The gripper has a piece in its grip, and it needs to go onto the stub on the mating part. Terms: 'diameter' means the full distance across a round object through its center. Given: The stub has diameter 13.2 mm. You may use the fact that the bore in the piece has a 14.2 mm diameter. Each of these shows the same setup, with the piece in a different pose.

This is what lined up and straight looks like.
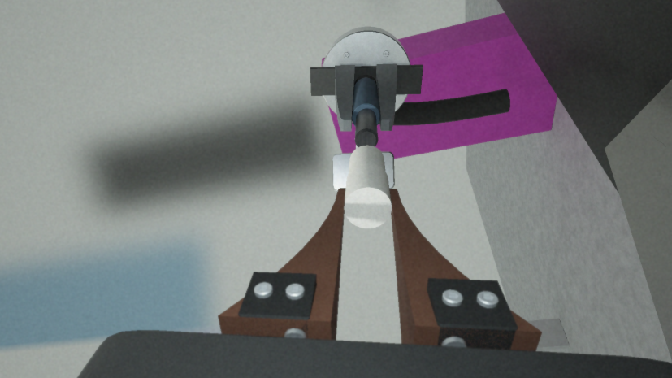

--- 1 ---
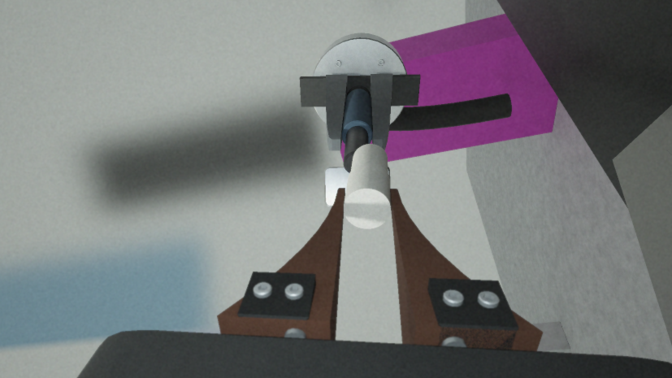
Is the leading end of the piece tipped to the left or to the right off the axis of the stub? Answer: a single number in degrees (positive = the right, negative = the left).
2

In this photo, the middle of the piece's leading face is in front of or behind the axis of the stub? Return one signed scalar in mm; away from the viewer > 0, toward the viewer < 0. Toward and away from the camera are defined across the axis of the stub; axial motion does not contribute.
-2.4

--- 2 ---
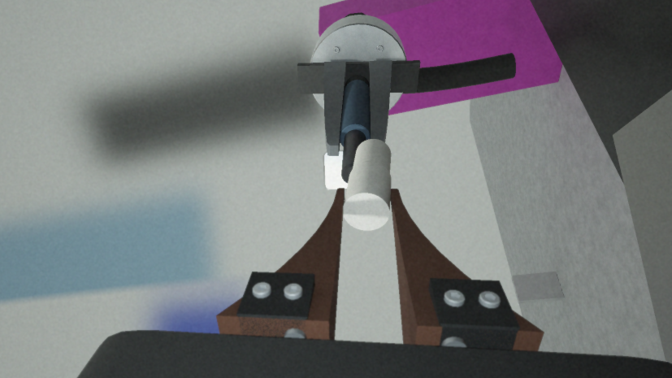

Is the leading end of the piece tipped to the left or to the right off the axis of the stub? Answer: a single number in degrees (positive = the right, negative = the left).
5

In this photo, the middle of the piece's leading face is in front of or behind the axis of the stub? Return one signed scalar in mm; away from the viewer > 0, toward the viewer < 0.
-12.9

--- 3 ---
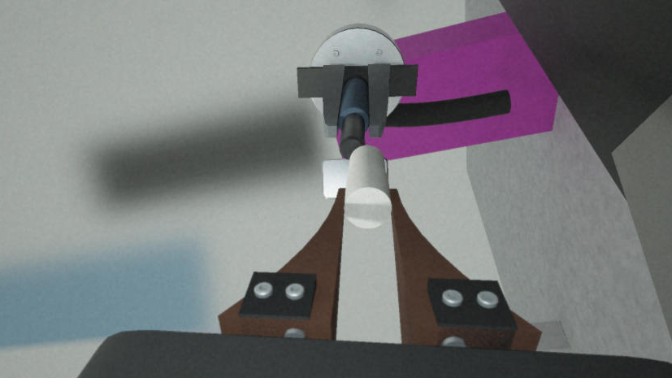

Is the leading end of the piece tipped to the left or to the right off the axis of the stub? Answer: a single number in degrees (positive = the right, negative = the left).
0

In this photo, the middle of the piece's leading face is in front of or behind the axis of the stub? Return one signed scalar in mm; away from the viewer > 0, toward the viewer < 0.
5.5

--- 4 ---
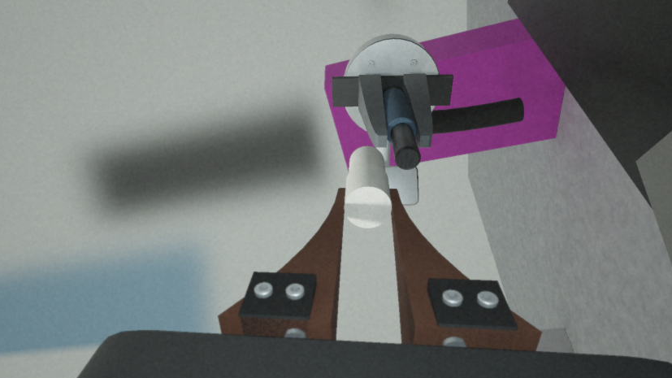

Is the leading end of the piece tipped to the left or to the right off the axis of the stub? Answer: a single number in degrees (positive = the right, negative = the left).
0

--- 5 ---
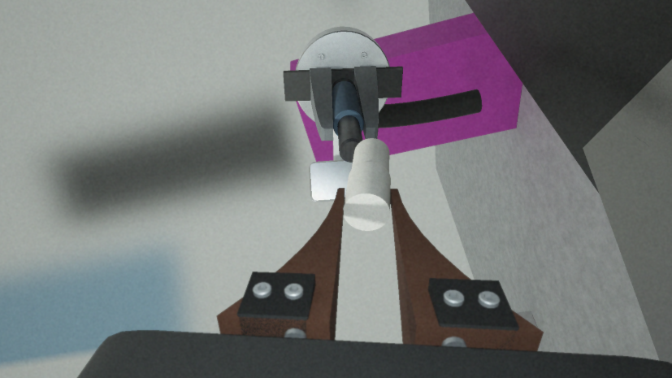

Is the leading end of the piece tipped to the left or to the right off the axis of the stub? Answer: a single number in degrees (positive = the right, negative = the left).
9

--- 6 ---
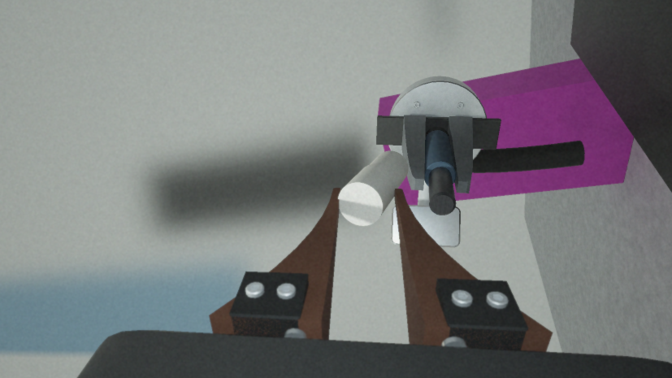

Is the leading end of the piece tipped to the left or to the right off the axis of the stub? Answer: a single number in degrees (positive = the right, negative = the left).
11

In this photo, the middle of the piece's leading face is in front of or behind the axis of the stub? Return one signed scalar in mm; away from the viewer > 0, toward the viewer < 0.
-20.1

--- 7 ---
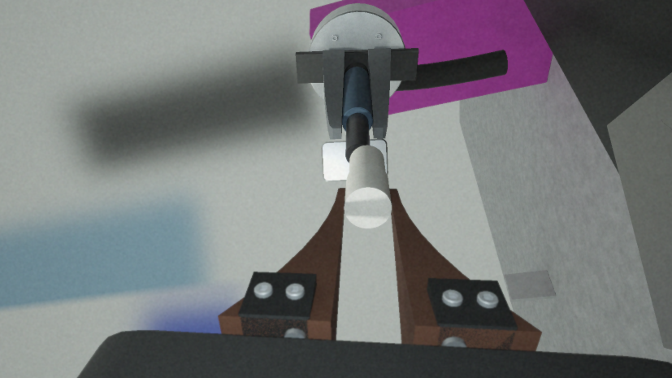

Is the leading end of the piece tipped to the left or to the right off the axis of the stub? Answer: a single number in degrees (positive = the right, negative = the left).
1
